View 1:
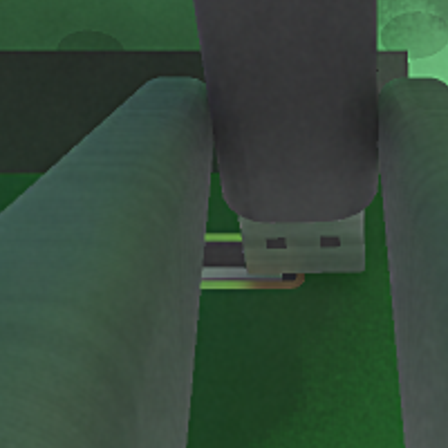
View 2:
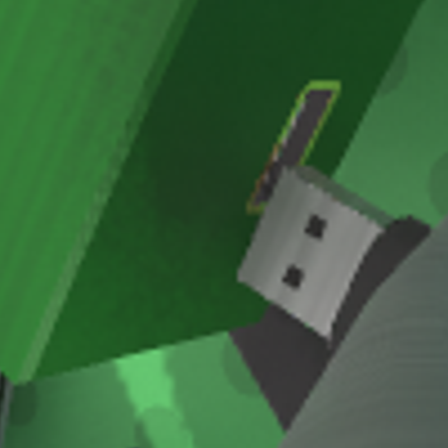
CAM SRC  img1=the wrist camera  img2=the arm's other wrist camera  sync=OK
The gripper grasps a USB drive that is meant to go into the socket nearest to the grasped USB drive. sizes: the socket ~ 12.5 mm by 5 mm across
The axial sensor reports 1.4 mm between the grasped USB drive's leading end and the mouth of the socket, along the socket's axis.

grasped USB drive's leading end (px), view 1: (305, 255)
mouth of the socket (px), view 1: (235, 261)
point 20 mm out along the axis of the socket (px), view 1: (228, 140)
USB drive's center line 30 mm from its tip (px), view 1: (290, 59)
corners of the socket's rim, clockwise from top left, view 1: (175, 240), (296, 240), (296, 281), (173, 281)
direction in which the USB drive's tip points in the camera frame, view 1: [0.05, 0.64, 0.77]
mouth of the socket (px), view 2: (293, 147)
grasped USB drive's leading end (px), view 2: (270, 220)
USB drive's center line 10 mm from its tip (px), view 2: (353, 273)
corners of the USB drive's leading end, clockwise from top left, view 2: (282, 165), (307, 163), (259, 272), (233, 277)
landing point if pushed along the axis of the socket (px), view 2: (259, 212)
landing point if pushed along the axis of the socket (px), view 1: (305, 263)
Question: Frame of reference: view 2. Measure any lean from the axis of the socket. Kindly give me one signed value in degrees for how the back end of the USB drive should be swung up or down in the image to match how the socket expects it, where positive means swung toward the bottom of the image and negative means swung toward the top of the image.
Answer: +2.7°
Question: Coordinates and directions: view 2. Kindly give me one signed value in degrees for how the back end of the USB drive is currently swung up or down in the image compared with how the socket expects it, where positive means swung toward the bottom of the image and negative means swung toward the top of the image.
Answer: -2.7°
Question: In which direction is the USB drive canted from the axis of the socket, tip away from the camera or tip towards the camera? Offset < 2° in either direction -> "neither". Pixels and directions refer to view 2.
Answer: neither
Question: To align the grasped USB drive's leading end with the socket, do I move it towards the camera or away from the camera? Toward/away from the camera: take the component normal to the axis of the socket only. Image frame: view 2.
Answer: towards
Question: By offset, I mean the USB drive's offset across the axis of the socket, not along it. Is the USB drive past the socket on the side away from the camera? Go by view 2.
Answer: Yes
